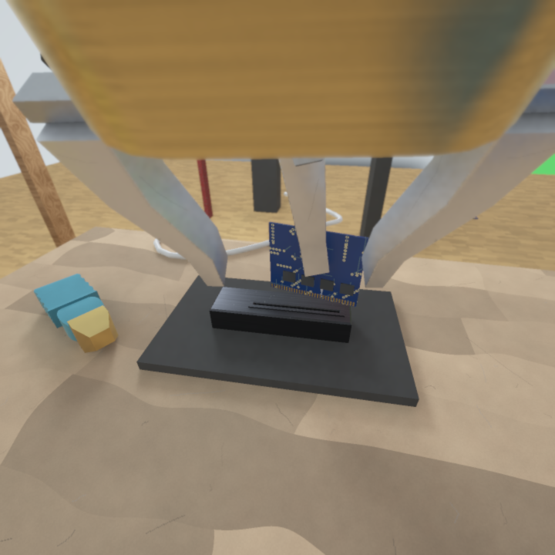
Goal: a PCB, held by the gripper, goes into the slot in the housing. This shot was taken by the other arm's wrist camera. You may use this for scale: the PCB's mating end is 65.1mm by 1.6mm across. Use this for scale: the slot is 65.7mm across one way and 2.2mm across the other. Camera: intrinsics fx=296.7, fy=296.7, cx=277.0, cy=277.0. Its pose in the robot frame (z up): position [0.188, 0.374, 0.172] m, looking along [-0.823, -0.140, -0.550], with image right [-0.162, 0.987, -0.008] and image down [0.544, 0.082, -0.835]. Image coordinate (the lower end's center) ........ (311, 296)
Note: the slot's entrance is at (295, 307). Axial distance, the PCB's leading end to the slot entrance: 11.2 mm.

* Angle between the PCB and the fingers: 11 degrees
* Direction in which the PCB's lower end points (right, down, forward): [0.02, 0.81, 0.59]
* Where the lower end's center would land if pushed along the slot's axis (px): (311, 307)
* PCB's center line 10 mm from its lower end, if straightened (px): (312, 285)

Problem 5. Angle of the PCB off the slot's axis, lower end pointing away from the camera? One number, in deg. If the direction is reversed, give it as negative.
3

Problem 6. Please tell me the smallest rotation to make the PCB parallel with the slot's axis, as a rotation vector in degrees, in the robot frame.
[0, -3, 0]

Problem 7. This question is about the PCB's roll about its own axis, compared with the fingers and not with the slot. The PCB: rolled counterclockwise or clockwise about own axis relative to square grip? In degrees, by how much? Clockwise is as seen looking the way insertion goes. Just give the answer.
24 degrees clockwise

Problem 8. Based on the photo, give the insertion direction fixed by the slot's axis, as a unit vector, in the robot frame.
[0.00, 0.00, -1.00]

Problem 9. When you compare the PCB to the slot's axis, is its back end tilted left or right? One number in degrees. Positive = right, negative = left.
0

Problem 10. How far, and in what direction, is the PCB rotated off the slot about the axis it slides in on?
13 degrees clockwise

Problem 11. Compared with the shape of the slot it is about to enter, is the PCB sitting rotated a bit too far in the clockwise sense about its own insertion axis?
Yes
